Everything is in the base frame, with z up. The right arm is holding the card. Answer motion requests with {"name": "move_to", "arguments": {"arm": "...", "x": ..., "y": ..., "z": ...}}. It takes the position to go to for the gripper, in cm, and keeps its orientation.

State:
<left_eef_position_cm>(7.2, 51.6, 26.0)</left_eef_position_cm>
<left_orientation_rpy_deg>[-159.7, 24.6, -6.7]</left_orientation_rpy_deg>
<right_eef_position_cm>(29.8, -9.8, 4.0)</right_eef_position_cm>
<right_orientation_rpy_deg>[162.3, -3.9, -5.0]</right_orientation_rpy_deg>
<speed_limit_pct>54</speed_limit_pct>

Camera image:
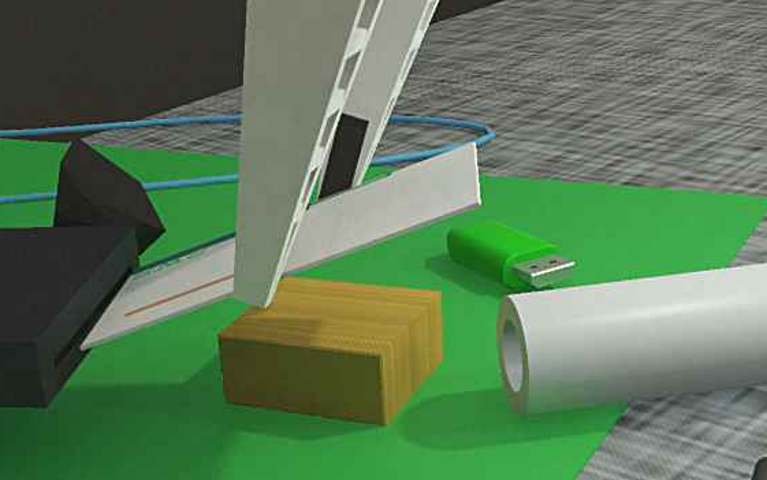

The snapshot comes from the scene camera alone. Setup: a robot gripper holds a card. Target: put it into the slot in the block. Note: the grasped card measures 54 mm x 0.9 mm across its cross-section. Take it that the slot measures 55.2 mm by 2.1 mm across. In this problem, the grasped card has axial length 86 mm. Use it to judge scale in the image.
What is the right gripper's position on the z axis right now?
4.0 cm
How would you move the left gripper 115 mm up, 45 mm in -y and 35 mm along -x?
{"name": "move_to", "arguments": {"arm": "left", "x": 3.7, "y": 47.1, "z": 37.5}}
